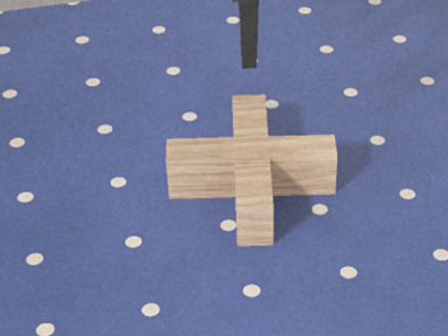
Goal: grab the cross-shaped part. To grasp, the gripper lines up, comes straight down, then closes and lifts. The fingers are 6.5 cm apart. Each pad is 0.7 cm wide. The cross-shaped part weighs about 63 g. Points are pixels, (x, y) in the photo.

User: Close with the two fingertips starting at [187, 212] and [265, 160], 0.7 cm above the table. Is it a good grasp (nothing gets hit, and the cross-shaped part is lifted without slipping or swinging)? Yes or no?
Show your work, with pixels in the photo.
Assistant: Way in: a finger hits the cross-shaped part at [261, 129].
Answer: No
